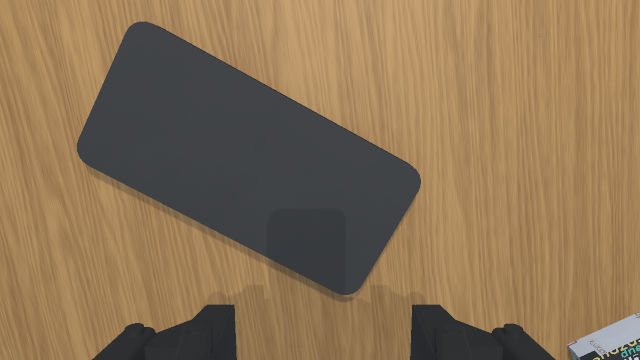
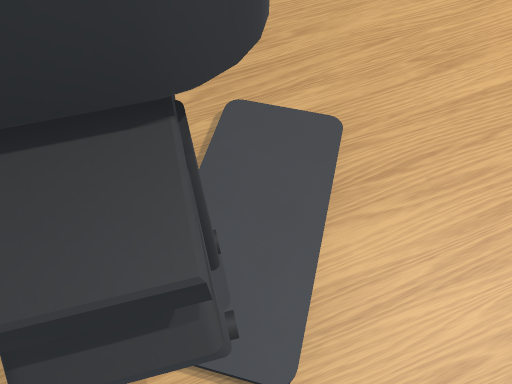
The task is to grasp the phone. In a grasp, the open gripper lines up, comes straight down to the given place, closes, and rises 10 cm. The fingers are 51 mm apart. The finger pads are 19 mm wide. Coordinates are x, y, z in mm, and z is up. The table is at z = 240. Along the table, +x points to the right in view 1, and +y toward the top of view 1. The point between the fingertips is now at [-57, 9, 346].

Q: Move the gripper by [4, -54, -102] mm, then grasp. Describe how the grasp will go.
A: The fingers miss it, and close on air.

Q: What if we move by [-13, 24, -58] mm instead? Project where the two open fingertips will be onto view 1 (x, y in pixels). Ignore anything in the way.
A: [229, 205] and [354, 205]

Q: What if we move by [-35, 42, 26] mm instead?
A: [45, 217] and [278, 217]
